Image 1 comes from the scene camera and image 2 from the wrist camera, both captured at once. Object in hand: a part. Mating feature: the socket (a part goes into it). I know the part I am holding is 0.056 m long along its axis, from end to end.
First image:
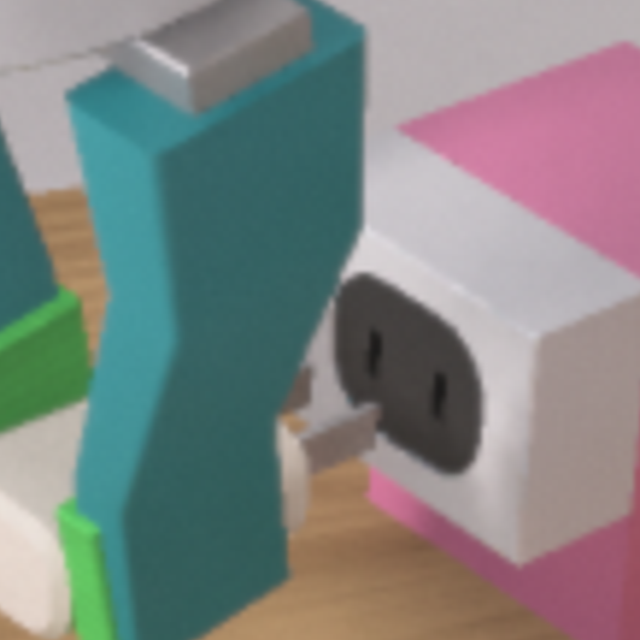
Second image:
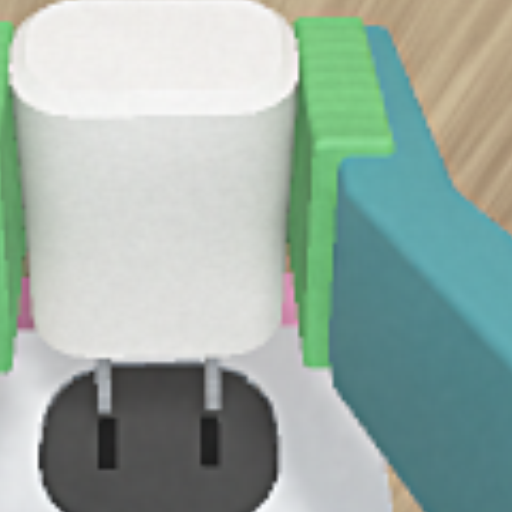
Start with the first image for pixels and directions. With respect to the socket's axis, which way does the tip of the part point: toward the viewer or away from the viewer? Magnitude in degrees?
0°

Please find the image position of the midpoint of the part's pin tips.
[342, 402]

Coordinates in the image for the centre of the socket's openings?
[406, 375]

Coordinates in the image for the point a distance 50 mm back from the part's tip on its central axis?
[28, 535]

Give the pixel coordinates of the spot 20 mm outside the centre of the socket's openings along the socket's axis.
[288, 424]

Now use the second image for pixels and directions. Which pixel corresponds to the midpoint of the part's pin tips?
[158, 389]

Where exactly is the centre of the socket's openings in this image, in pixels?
[159, 442]

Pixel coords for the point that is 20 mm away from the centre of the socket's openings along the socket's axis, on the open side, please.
[157, 343]

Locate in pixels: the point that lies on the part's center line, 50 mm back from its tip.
[154, 88]

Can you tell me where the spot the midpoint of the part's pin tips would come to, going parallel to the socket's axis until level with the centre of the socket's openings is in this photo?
[159, 441]

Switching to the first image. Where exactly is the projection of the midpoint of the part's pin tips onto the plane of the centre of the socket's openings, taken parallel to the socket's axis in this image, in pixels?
[406, 375]

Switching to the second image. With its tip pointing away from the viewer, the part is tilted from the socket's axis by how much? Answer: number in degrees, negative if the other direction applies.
0
